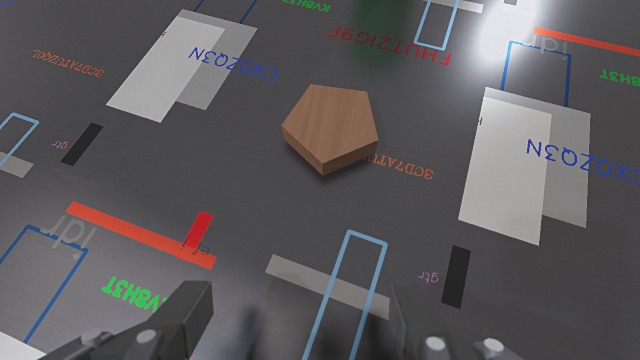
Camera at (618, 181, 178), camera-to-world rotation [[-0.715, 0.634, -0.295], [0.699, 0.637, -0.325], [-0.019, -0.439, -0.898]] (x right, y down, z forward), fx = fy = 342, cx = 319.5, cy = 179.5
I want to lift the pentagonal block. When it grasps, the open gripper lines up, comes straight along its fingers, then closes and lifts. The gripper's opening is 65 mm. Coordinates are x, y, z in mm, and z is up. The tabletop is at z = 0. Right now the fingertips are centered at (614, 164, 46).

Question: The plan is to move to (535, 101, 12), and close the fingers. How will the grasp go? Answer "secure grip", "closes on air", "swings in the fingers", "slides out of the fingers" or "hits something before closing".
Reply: secure grip

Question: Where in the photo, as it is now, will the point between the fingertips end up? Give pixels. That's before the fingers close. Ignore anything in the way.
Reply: (330, 127)

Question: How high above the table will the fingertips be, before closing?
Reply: 12 mm
